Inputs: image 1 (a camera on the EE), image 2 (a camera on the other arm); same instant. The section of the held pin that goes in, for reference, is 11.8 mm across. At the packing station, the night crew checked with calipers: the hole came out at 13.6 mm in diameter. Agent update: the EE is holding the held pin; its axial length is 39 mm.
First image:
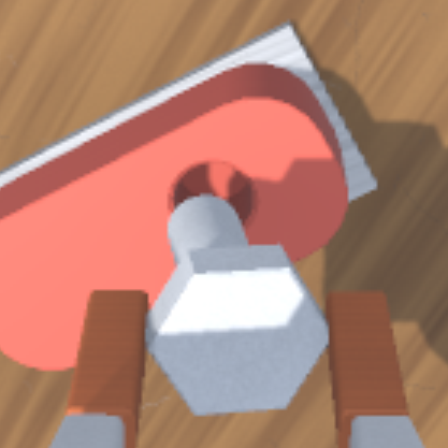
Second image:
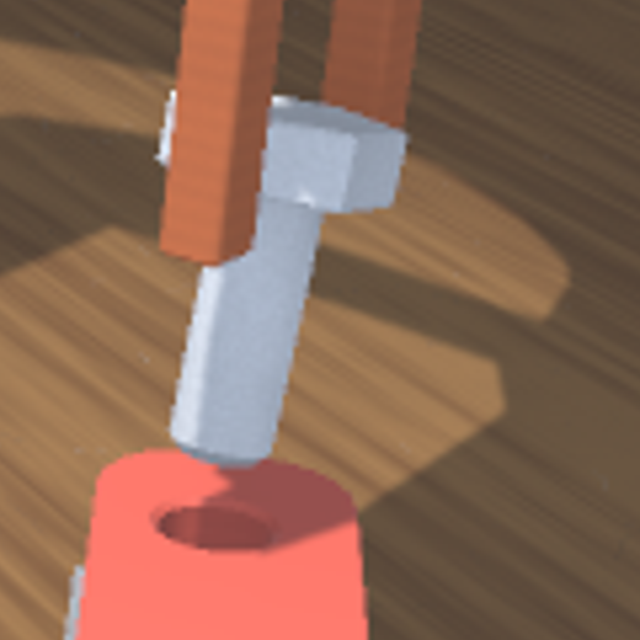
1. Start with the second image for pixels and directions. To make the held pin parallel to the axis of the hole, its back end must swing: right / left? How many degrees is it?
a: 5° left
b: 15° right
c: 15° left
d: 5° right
a

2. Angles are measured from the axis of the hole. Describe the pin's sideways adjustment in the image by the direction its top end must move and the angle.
Left, 5°

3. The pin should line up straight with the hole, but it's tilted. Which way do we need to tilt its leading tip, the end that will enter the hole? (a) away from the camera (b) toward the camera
a

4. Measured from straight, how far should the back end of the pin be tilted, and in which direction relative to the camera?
8°, toward the camera

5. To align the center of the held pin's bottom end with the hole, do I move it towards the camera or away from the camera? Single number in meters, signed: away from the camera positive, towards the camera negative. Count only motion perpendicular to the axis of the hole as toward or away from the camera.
0.0014

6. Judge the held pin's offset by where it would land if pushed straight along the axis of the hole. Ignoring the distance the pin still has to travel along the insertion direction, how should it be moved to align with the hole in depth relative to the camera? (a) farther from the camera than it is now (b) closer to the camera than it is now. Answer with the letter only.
a
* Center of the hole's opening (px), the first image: [213, 202]
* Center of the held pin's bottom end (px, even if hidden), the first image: [202, 224]
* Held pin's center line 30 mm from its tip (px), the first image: [231, 313]
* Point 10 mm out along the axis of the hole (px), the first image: [212, 227]
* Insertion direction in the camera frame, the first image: [-0.03, -0.43, 0.90]
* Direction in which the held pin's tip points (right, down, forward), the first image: [-0.19, -0.43, 0.88]
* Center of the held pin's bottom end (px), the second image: [217, 455]
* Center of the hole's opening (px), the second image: [215, 523]
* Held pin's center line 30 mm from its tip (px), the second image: [273, 193]
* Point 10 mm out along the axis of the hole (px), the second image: [225, 443]
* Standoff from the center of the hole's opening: 0.0090 m
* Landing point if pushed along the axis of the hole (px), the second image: [208, 528]
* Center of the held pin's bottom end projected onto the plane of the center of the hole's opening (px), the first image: [203, 201]
